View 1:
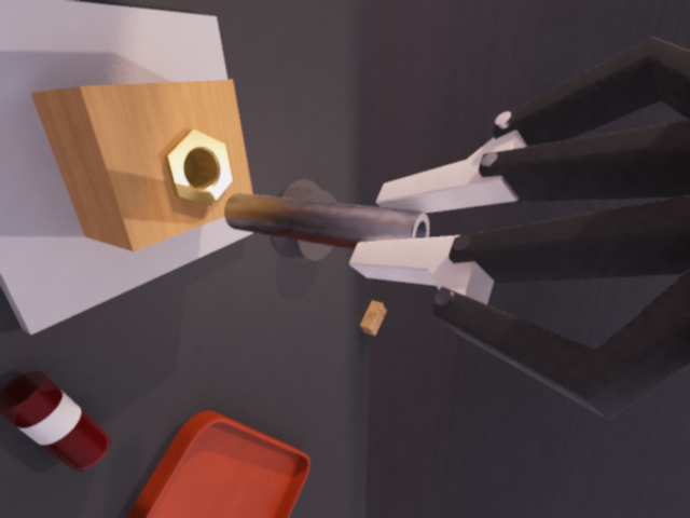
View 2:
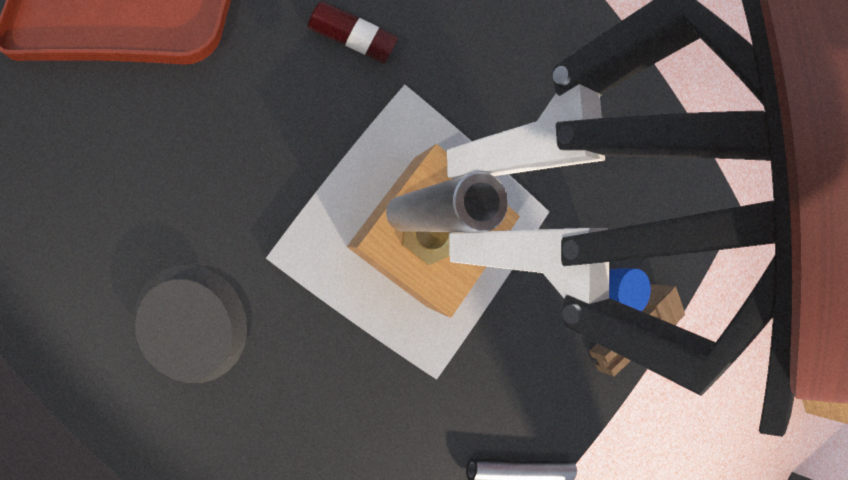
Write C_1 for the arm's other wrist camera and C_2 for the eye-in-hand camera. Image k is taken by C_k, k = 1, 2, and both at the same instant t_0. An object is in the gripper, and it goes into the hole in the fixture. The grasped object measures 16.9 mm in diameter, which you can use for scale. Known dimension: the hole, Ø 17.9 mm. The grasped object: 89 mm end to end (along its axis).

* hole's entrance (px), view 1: [202, 169]
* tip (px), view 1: [238, 211]
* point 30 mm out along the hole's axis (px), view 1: [249, 173]
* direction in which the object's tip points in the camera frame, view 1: [-0.85, -0.16, 0.51]
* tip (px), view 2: [403, 213]
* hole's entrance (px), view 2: [433, 231]
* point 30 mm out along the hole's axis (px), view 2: [454, 230]
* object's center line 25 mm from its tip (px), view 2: [418, 211]
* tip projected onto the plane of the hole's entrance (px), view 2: [397, 214]
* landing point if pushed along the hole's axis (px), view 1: [220, 208]

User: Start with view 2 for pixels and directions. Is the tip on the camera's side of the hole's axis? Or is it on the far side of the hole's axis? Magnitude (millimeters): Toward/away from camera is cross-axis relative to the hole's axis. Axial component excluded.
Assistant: 17.3 mm to the camera's side

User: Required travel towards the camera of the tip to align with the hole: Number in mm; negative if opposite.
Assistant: -17.3

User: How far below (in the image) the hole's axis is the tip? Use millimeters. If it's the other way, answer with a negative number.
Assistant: -10.8

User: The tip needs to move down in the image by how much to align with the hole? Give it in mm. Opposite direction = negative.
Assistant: 10.8

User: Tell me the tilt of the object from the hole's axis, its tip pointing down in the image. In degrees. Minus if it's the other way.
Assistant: -1

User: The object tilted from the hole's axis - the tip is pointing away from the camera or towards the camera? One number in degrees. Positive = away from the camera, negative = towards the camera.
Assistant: 1

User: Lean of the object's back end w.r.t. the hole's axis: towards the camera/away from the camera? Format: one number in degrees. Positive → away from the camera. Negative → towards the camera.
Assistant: -1

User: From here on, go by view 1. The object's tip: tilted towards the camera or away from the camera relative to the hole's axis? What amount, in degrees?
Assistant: 1° towards

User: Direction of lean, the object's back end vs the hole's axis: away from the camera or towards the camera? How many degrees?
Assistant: 1° away

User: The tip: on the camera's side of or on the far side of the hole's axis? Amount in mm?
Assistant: 11.2 mm to the far side
